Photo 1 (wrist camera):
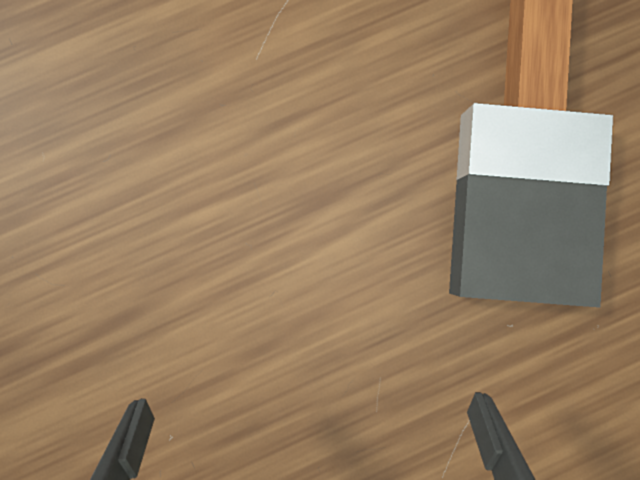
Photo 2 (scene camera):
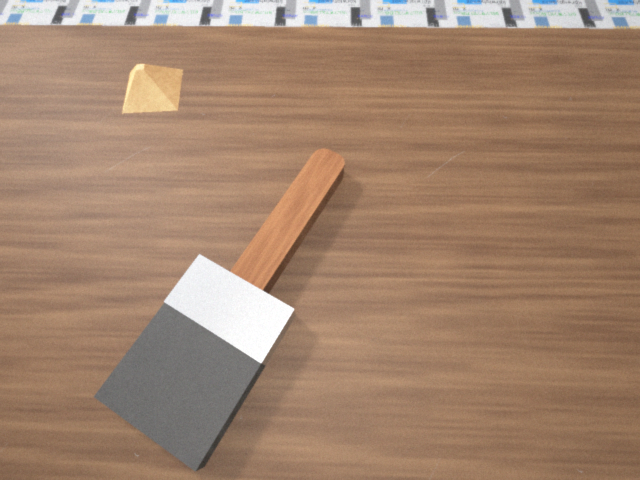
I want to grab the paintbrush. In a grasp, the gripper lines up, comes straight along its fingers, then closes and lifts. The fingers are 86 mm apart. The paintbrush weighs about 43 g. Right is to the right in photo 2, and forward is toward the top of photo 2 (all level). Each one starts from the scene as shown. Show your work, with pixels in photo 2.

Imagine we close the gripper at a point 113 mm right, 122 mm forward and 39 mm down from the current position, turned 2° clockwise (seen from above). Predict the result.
Open fingertips: [184, 121] and [321, 179]
Their height above the table: 10 mm
Way in: a finger hits the paintbrush at [317, 189].
Answer: A finger hits the paintbrush on the way in.

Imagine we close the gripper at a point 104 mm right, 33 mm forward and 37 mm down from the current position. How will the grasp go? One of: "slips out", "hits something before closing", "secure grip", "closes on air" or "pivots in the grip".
Open fingertips: [134, 275] and [301, 356]
Their height above the table: 11 mm
Way in: clear.
The fingers overlap it by 7 mm from their tips.
Width at the pads: 52 mm
Once gripped, the pads press on it about 5° from head-on.
Weight: about 43 g
Center of mass: [236, 301]
The pads can hold that.
Answer: secure grip

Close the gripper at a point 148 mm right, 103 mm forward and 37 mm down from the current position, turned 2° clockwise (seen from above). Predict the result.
Open fingertips: [242, 146] and [391, 209]
Their height above the table: 12 mm
Way in: clear.
The fingers overlap it by 4 mm from their tips.
Width at the pads: 17 mm
Once gripped, the pads press on it head-on.
Weight: about 43 g
Center of mass: [236, 301]
The pads can hold that.
Answer: It's held firmly, and lifts cleanly.

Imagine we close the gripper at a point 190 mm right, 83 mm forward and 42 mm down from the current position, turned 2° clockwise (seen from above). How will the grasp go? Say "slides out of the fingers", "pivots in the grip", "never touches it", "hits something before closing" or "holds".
Open fingertips: [320, 184] and [480, 252]
Their height above the table: 6 mm
Way in: a finger hits the paintbrush at [308, 193].
Answer: hits something before closing

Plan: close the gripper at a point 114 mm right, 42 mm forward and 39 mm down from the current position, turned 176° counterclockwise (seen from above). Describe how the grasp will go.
Open fingertips: [163, 253] and [320, 343]
Their height above the table: 9 mm
Way in: clear.
The fingers overlap it by 8 mm from their tips.
Width at the pads: 51 mm
Once gripped, the pads press on it head-on.
Weight: about 43 g
Center of mass: [236, 301]
The pads can hold that.
Answer: It's held firmly, and lifts cleanly.

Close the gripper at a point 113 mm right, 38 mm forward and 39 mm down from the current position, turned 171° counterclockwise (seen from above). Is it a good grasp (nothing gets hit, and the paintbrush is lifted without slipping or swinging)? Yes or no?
Open fingertips: [164, 254] and [313, 359]
Their height above the table: 9 mm
Way in: clear.
The fingers overlap it by 9 mm from their tips.
Width at the pads: 52 mm
Once gripped, the pads press on it head-on.
Weight: about 43 g
Center of mass: [236, 301]
The pads can hold that.
Answer: Yes

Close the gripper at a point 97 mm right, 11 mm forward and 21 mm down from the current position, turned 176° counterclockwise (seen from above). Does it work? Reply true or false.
Open fingertips: [91, 308] and [272, 425]
Their height above the table: 28 mm
Way in: clear.
Between the pads: nothing. They close 16 mm short of it.
Answer: false
